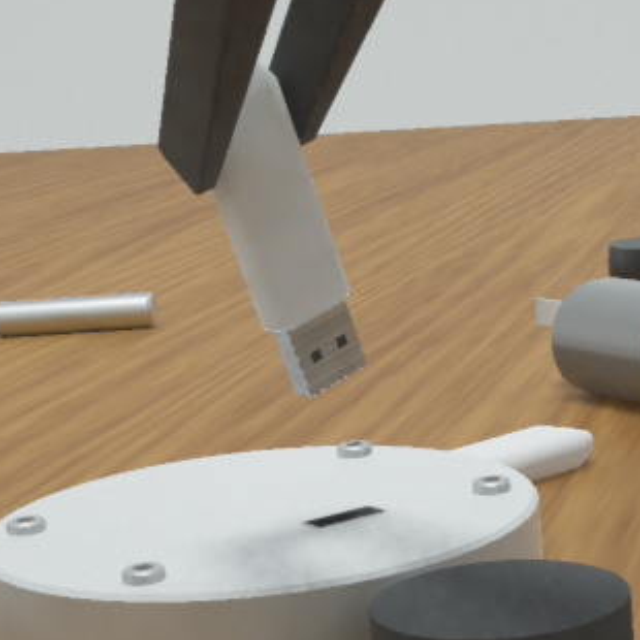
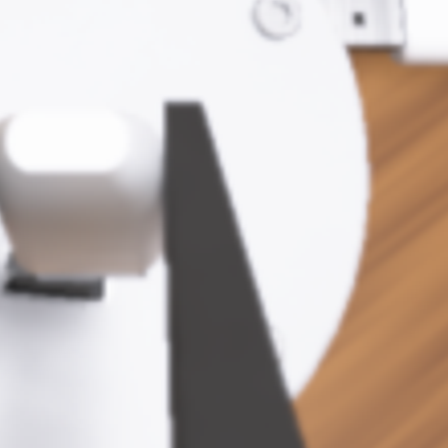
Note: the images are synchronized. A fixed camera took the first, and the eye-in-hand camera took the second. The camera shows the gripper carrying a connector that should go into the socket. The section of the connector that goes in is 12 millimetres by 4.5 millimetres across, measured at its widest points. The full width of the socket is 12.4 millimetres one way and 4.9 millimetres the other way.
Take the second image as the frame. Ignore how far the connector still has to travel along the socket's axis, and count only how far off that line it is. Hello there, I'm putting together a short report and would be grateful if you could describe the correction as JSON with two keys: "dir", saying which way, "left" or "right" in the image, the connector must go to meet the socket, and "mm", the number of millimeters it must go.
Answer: {"dir": "right", "mm": 1.2}
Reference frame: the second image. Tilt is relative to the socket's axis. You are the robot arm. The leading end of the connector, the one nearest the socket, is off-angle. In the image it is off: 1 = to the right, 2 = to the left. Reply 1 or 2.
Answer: 1
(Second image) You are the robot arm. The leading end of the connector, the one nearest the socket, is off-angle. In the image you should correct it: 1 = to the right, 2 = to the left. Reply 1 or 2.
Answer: 2
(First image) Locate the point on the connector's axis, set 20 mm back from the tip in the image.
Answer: (291, 265)
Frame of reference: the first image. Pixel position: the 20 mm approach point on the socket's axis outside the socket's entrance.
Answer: (333, 396)
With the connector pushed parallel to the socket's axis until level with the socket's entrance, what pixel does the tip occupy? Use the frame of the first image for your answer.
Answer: (345, 520)
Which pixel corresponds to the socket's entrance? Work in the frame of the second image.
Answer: (55, 276)
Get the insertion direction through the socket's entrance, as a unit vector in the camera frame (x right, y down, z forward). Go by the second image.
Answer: [-0.26, 0.23, 0.94]
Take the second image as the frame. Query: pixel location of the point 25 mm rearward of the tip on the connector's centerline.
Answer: (82, 212)
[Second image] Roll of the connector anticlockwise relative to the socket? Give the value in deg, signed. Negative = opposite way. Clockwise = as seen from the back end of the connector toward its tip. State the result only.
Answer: 4
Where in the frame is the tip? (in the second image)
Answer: (92, 259)
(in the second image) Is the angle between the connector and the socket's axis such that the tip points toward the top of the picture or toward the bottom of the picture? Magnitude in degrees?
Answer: 1° down
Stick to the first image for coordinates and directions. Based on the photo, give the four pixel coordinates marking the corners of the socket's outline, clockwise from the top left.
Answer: (303, 522), (367, 506), (384, 511), (319, 527)
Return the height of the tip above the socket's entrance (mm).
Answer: 23.2
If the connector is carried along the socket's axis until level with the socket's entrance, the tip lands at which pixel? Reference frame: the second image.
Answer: (45, 292)
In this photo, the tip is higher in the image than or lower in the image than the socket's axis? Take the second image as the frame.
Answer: Lower
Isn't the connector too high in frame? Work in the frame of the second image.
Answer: No
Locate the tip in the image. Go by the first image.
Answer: (332, 379)
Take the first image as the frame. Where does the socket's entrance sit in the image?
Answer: (344, 517)
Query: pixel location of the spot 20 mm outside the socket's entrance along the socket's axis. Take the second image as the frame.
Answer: (96, 247)
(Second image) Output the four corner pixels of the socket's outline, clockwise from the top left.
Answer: (6, 250), (107, 262), (104, 302), (2, 291)
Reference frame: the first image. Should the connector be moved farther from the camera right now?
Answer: Yes
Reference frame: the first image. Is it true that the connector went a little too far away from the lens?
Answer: No
